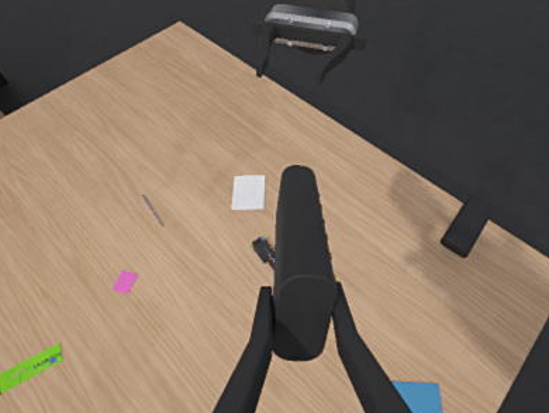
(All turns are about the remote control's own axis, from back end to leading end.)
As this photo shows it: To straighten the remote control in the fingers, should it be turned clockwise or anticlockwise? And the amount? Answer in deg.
anticlockwise, 11.2 deg

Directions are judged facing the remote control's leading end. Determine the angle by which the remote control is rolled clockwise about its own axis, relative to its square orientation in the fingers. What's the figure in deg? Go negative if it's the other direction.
-11.2

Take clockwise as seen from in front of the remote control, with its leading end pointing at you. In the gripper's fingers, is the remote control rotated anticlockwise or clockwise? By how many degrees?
anticlockwise, 11.2 deg

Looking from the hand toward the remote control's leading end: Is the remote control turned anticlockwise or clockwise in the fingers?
clockwise
